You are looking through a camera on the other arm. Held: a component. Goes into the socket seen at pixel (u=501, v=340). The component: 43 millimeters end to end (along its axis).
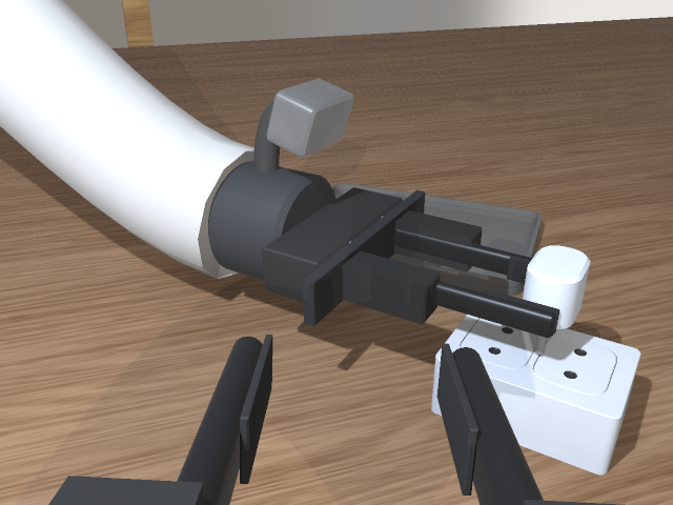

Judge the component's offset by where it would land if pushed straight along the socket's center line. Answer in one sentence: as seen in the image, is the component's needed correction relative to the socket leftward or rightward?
Its needed correction is leftward.
